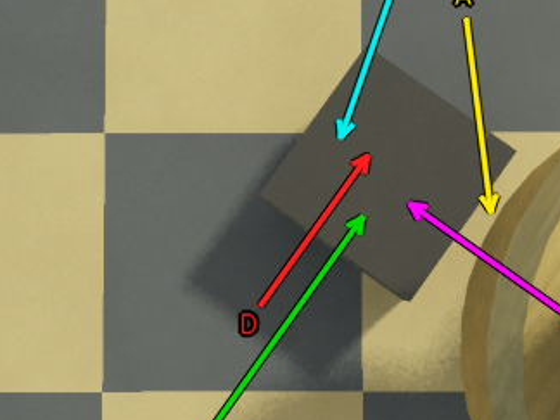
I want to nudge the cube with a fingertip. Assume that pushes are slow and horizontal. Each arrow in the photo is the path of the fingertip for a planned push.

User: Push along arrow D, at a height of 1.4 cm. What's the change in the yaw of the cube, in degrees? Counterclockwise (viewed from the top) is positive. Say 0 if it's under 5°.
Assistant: -32
